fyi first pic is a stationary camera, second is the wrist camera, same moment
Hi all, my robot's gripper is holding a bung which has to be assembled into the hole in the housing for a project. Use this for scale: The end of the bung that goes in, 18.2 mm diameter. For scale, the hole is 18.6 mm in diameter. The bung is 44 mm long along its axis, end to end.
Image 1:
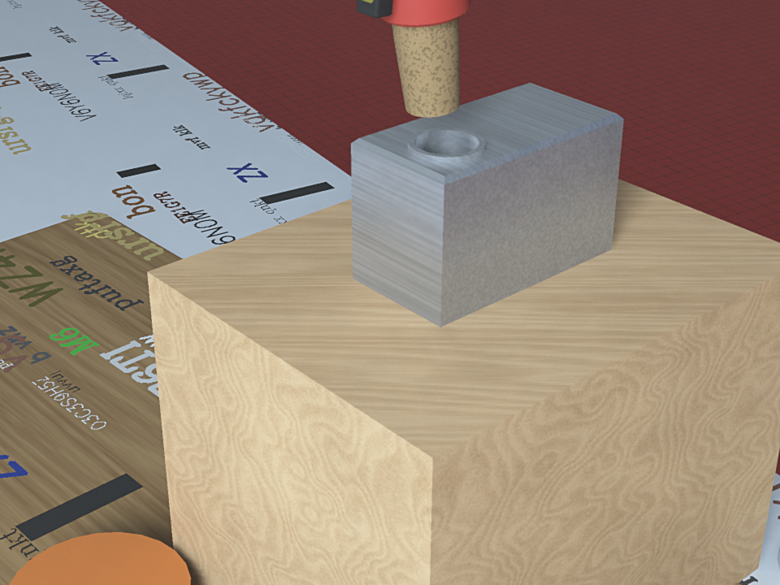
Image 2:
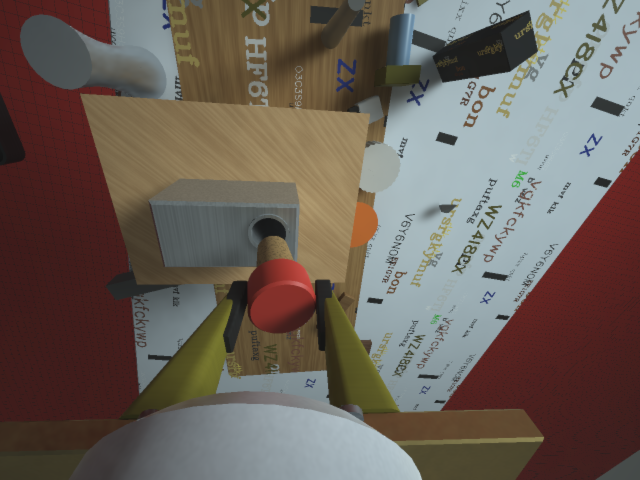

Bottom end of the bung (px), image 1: [432, 105]
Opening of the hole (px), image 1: [446, 142]
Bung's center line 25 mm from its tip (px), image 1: [425, 21]
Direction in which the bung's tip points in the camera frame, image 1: [0.10, 0.84, 0.53]
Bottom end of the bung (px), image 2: [272, 249]
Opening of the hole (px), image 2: [268, 234]
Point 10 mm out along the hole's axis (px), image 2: [267, 242]
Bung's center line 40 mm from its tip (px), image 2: [282, 302]
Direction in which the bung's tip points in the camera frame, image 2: [-0.21, -0.47, 0.86]
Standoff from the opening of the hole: 10.7 mm
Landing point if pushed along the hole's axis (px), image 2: [273, 239]
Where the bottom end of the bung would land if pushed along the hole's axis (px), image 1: [432, 140]

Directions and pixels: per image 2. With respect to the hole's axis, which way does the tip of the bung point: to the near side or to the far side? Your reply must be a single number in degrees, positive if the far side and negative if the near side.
-1

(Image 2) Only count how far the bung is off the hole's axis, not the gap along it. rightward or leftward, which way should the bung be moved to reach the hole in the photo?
leftward

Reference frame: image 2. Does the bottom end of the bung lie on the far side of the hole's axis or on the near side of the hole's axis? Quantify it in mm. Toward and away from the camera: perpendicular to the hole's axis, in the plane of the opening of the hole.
Far side, 3.3 mm

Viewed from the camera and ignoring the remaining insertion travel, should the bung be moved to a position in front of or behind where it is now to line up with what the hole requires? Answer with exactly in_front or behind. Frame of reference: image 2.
in_front

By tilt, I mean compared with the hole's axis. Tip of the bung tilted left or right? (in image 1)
Right
